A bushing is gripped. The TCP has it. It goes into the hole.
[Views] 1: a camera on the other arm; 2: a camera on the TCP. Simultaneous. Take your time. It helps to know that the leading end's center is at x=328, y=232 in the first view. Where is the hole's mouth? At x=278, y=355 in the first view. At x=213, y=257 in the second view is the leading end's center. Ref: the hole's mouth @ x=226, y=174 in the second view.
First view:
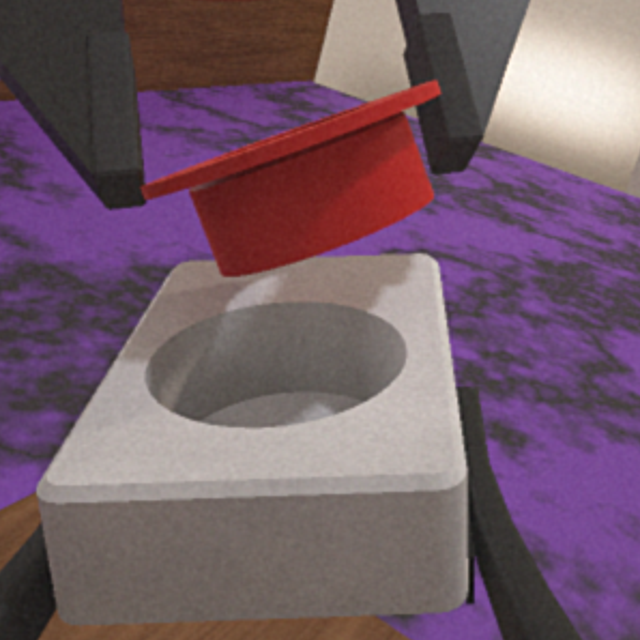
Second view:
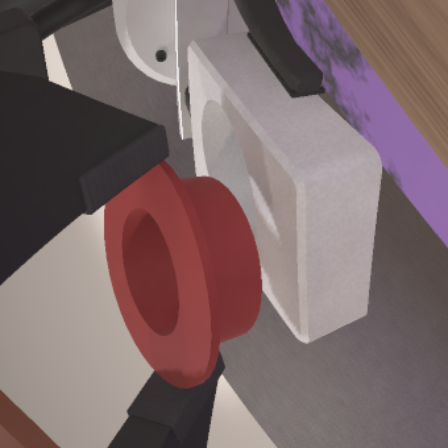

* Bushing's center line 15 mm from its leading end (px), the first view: x=293, y=140
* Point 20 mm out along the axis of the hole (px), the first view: x=267, y=217
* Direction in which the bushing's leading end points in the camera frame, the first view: [0.33, 0.93, 0.12]
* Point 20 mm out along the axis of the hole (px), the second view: x=147, y=198
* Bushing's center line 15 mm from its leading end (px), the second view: x=153, y=271
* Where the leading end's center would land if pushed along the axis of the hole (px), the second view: x=258, y=241
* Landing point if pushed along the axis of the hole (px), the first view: x=332, y=299
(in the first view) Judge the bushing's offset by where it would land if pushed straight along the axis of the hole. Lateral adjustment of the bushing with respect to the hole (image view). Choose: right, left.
Left
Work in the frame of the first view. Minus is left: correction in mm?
-8 mm
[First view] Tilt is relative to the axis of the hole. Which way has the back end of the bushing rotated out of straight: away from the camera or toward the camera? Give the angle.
Away from the camera, 12°
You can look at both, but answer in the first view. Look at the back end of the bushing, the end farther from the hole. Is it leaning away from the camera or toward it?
Away
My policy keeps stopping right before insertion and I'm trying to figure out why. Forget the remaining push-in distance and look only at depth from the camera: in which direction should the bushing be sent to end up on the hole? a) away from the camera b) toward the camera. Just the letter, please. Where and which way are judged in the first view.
b
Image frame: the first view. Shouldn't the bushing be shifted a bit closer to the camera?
Yes
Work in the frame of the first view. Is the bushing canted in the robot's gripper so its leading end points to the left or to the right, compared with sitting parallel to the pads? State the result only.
Right
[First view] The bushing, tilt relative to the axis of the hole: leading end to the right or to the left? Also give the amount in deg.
Right, 16 deg
